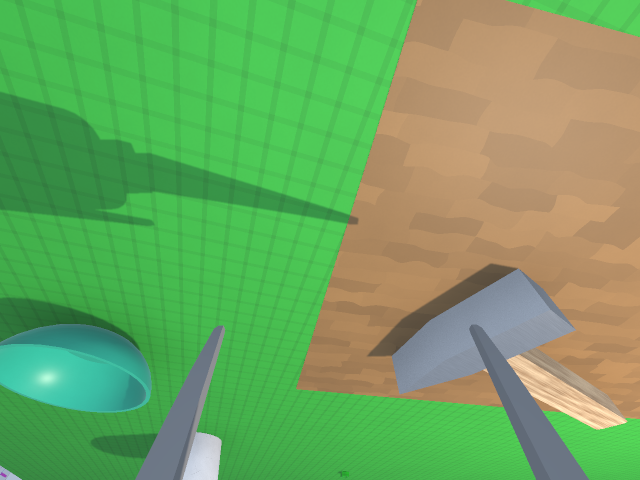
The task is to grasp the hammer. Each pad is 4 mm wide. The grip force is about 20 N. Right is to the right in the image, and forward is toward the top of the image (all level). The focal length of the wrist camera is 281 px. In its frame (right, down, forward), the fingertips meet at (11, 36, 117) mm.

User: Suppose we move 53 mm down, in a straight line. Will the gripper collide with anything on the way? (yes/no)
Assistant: no

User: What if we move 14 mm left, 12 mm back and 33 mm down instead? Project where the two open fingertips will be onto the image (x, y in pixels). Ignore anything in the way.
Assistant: (220, 286) and (411, 285)

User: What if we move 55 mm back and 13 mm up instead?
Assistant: (240, 414) and (444, 413)

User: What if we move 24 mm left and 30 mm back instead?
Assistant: (186, 363) and (398, 362)

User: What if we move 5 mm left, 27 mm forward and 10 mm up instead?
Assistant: (184, 305) and (493, 304)
